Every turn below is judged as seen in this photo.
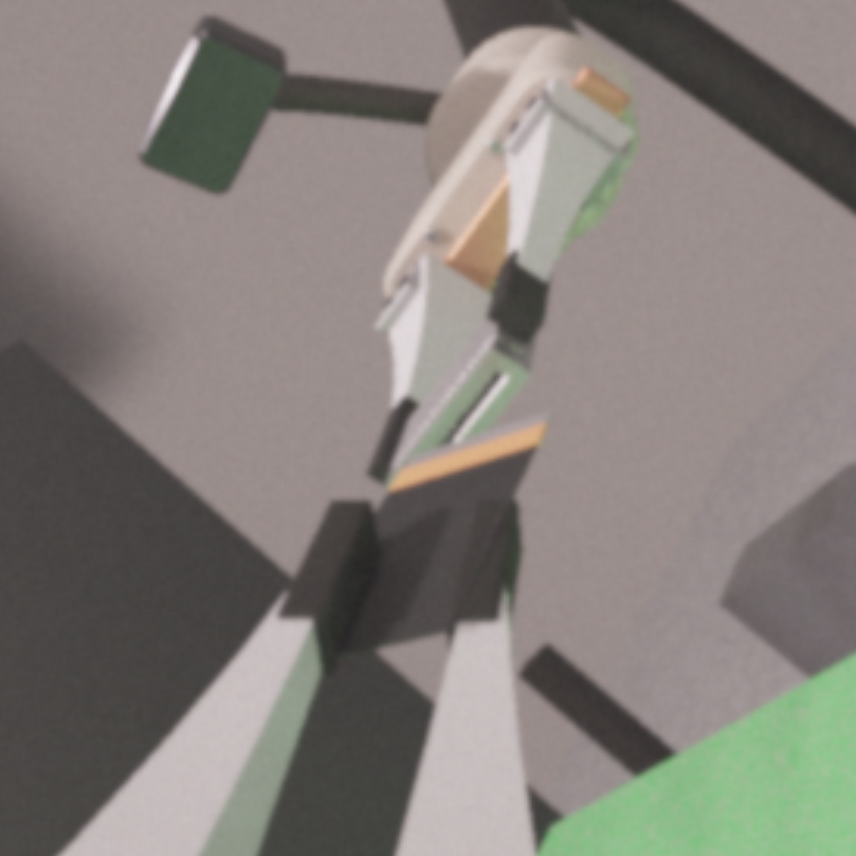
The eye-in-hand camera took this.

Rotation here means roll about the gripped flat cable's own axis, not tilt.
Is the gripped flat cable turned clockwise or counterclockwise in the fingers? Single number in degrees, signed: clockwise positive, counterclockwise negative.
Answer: -24.4
